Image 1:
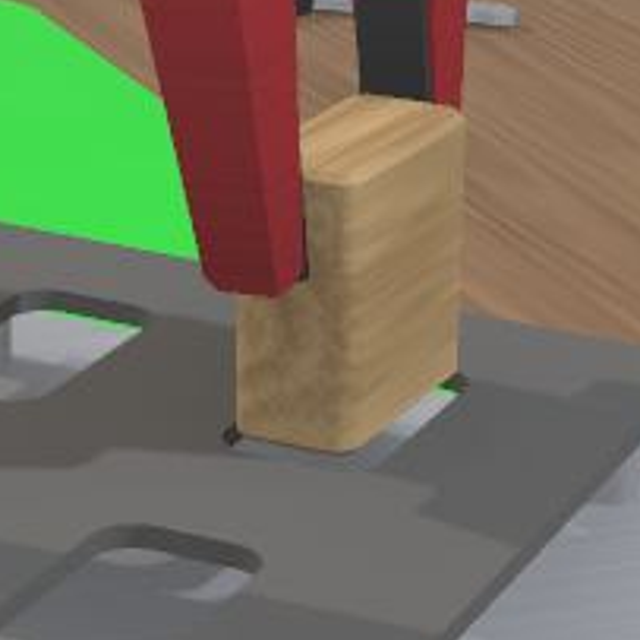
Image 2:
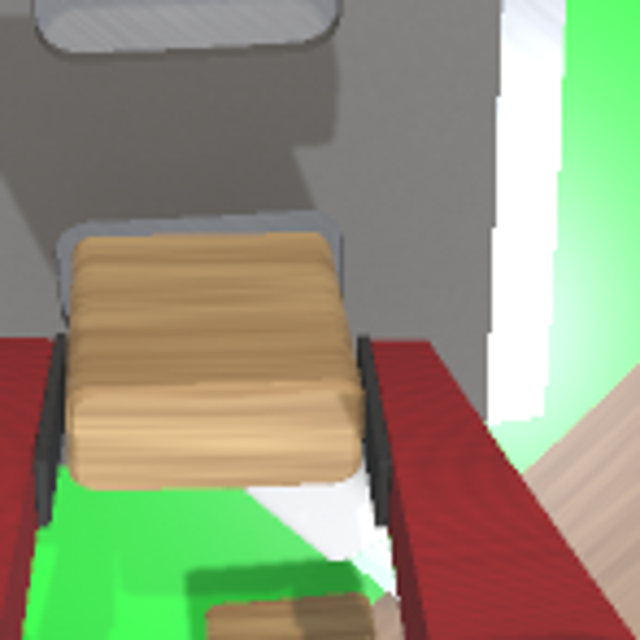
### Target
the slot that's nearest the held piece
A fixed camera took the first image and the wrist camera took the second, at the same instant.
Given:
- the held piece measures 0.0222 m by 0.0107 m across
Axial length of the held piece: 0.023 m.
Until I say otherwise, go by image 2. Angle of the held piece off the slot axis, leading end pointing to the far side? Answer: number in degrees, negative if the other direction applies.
2

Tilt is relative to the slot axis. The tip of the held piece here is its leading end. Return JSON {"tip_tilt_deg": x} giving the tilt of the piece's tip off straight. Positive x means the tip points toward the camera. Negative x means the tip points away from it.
{"tip_tilt_deg": -2}

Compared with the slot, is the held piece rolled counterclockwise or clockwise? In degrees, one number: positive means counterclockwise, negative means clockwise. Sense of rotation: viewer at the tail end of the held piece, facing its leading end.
-2

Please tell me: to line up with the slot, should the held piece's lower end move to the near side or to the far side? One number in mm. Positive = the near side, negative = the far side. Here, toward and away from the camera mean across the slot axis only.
0.0

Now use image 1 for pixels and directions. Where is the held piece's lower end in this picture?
x=348, y=404

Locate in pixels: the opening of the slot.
x=348, y=408

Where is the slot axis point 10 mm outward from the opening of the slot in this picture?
x=354, y=291

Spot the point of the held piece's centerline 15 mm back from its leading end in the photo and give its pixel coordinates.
x=353, y=228

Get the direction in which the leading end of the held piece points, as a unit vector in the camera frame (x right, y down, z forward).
[-0.04, 0.95, 0.30]

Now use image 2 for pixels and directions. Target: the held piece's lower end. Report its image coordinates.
x=201, y=281

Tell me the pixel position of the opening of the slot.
x=201, y=279

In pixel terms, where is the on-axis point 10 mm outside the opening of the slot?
x=207, y=346

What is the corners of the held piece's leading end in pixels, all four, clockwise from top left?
x=79, y=238, x=322, y=233, x=320, y=319, x=82, y=324

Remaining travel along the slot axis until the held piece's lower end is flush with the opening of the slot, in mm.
0.3 mm

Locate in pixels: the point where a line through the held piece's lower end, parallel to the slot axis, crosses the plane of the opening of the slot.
x=201, y=279

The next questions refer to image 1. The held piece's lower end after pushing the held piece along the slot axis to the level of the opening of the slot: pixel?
x=348, y=408
